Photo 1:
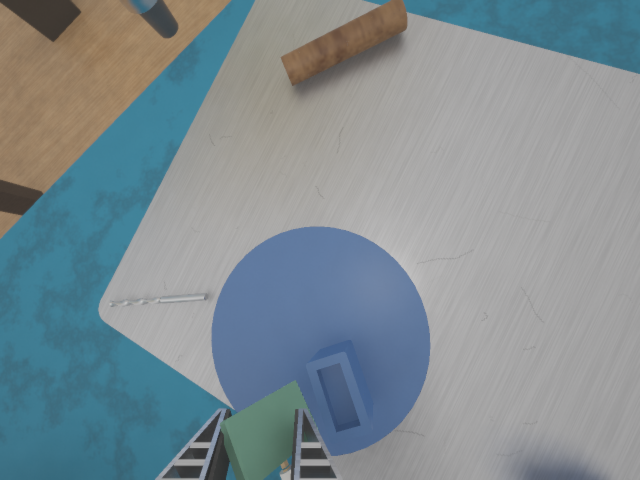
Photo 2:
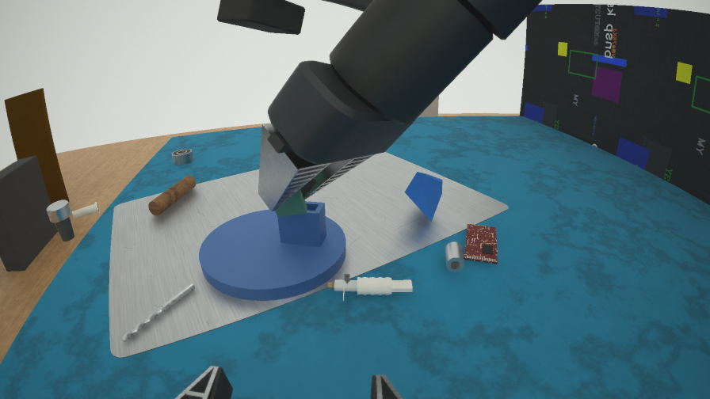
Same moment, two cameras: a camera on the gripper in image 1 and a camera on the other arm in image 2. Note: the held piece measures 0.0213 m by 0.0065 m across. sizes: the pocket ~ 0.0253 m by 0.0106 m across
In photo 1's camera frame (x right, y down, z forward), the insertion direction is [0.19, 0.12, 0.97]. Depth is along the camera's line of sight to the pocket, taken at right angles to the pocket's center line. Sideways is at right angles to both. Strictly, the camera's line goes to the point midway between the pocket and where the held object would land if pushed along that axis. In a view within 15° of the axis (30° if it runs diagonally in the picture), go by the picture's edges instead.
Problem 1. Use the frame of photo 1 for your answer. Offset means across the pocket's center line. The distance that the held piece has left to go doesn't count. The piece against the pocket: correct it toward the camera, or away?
toward the camera
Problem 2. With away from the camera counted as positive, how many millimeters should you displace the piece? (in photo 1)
-9.7 mm
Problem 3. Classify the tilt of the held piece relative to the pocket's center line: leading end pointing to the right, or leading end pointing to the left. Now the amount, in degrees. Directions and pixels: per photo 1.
20.7° right
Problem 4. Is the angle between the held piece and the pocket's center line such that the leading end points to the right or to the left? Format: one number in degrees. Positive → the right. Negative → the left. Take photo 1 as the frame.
20.7
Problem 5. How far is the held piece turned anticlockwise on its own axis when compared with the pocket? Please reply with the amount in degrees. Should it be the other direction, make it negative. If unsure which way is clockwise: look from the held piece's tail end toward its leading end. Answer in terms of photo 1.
12.8
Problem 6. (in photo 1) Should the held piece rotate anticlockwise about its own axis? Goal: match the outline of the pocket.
no
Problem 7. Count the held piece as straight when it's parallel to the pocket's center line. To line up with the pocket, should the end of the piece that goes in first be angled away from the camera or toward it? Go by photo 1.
away
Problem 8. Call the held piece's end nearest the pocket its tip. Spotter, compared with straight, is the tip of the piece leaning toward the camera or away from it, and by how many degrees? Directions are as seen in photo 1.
Toward the camera, 21.6°
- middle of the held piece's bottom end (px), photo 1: (303, 406)
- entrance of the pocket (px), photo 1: (338, 397)
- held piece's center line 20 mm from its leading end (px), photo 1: (266, 432)
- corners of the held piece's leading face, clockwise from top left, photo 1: (289, 385), (296, 381), (318, 429), (310, 432)
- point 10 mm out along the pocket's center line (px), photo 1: (334, 406)
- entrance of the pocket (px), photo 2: (300, 206)
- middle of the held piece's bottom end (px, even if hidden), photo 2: (292, 211)
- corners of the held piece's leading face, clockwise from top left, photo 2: (279, 210), (306, 207), (306, 213), (279, 216)
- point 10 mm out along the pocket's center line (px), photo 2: (299, 194)
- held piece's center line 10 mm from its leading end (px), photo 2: (289, 203)
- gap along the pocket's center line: 2.6 mm
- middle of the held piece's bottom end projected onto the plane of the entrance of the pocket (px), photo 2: (293, 215)
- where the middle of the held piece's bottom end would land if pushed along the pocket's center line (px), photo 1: (304, 404)
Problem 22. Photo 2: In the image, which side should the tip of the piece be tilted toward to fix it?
Left
